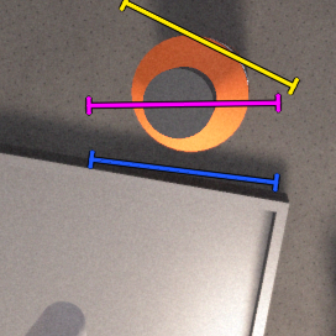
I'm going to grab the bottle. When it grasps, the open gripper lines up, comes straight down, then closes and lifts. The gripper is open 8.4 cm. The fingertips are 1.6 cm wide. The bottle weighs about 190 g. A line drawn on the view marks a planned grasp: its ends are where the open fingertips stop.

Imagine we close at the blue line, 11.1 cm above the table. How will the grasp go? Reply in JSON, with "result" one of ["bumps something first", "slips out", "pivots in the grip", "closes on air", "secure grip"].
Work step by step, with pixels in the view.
Open fingertips: (91, 159) and (276, 182)
Way in: clear.
Between the pads: nothing. They close 1.1 cm to the side of it.
Answer: {"result": "closes on air"}
